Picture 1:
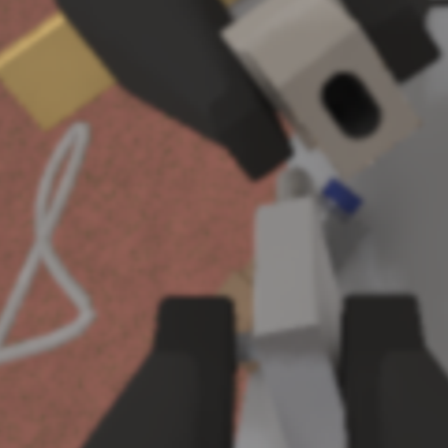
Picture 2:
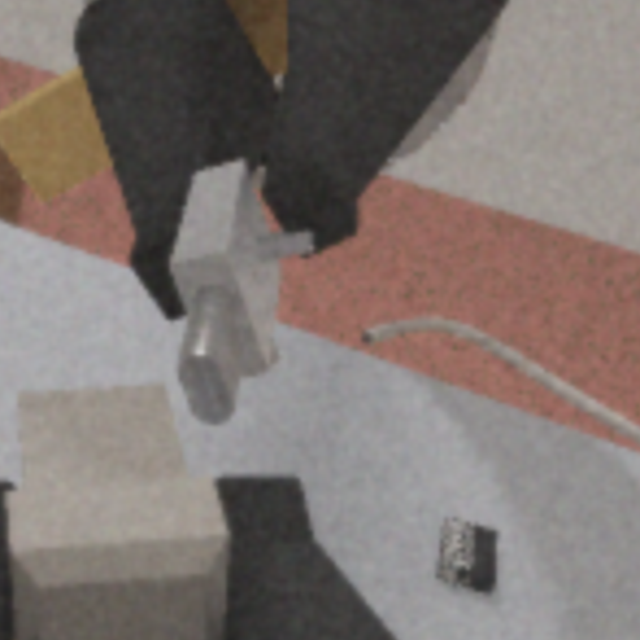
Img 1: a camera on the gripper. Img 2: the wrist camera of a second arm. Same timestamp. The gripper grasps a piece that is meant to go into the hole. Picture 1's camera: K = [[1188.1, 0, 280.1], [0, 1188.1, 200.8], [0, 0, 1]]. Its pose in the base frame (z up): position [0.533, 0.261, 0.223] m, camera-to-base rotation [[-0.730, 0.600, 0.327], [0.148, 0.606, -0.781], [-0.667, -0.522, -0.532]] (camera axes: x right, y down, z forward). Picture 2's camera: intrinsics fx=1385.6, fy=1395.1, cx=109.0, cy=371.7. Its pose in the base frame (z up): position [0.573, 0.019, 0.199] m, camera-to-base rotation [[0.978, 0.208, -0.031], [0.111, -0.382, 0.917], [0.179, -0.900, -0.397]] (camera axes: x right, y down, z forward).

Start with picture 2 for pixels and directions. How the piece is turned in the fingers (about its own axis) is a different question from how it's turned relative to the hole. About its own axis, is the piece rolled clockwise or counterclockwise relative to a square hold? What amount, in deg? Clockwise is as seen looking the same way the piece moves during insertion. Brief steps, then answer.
Across its tip, its midline runs from (184, 394) to (225, 385)
Square in the fingers, that would run from (186, 398) to (223, 382)
So it's rolled about 13° counterclockwise
=> 13° counterclockwise

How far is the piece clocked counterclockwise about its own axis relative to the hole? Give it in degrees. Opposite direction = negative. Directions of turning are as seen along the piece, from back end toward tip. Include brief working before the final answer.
Across its tip, its midline runs from (184, 394) to (225, 385)
Matched to the hole, that would run from (183, 388) to (226, 392)
So it's rolled about 19° clockwise
=> -19

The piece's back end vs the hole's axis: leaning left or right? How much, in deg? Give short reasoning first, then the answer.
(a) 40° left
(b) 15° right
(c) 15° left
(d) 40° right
Tip at (205, 390)
30 mm back along its center line: (233, 250)
If it were straight, that would be at (165, 257)
The difference has a component of 67.8 px right
At about 8.45 px/mm, that's 67.8 / 8.45 = 8.0 mm
Its back end leans asin(8.0 / 30) = 15° that way, so its tip points left
=> b
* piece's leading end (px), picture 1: (298, 196)
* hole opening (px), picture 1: (351, 106)
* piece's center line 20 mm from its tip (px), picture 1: (301, 290)
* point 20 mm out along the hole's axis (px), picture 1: (401, 161)
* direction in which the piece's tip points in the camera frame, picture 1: [0.00, -0.51, 0.86]
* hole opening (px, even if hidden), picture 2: (93, 467)
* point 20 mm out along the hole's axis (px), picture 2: (76, 357)
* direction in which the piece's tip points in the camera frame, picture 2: [-0.17, 0.54, -0.83]
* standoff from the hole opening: 11.8 mm
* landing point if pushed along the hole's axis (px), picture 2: (225, 457)
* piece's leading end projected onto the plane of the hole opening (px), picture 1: (275, 161)

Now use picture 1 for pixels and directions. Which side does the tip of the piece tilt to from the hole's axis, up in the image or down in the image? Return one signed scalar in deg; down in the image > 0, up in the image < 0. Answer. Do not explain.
-7

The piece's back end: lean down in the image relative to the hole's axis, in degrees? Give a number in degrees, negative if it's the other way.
+7
